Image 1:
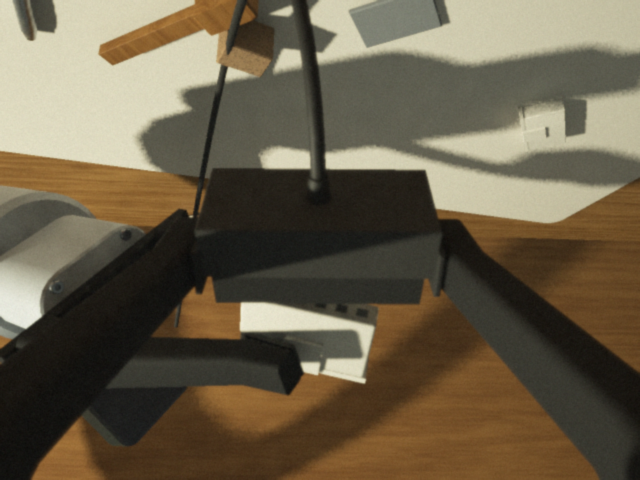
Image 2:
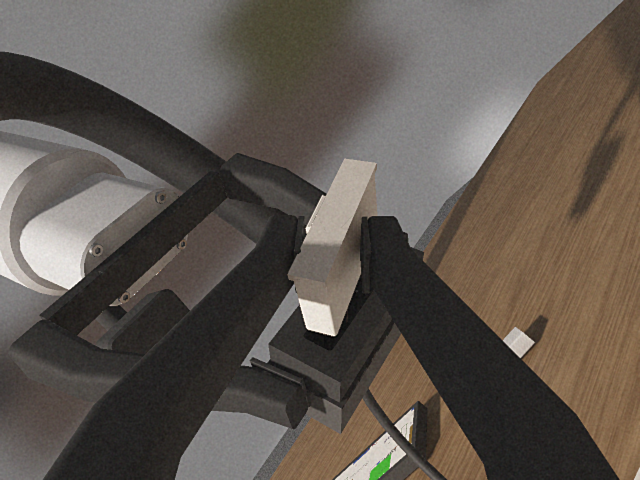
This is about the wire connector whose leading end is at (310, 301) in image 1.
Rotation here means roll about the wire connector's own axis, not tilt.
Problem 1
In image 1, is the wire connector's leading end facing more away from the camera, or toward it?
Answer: toward
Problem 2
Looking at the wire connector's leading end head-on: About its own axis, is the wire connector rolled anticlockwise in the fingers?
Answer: yes
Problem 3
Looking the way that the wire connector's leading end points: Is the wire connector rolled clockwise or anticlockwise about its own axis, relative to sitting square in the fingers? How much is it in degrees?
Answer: 19° clockwise
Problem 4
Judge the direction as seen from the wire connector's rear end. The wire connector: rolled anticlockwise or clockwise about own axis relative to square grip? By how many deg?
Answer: 19° clockwise
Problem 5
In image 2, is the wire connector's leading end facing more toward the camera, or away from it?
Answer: away
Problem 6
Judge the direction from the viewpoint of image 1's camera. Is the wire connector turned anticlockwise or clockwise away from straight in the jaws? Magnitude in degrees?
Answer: 19° anticlockwise
